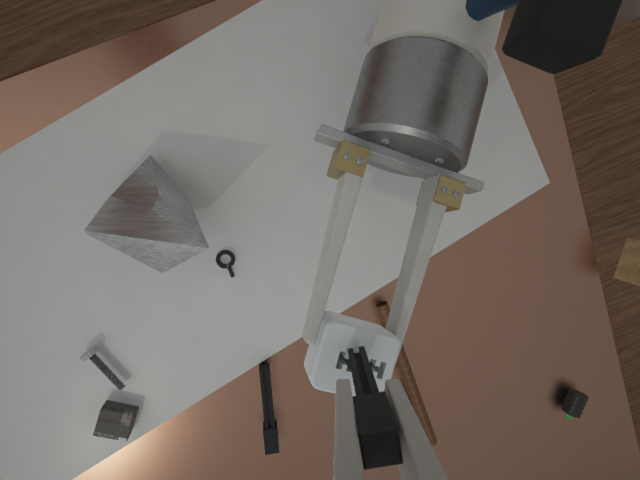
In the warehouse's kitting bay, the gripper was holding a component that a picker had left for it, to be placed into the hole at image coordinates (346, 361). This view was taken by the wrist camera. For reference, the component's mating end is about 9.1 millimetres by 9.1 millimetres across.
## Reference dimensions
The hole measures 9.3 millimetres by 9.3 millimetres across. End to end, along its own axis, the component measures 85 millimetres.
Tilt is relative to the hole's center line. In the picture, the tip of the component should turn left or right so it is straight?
left

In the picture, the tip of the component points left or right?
right

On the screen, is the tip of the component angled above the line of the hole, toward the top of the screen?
Yes

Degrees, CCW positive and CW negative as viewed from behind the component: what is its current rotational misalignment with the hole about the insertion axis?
26.7°

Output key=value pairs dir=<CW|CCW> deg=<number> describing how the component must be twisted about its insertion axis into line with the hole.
dir=CW deg=26.7

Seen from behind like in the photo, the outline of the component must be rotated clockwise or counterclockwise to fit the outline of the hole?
clockwise

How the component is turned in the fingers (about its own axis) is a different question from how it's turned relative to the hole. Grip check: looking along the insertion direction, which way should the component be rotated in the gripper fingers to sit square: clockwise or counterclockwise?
Clockwise

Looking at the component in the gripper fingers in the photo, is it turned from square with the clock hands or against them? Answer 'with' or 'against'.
against

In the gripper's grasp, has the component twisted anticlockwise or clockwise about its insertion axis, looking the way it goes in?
Anticlockwise

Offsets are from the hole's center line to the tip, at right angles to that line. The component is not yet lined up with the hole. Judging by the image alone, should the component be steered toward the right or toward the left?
Toward the left

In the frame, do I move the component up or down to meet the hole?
down

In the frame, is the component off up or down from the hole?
up

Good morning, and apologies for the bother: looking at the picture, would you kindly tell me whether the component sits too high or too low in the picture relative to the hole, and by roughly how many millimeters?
Too high, by 3 mm
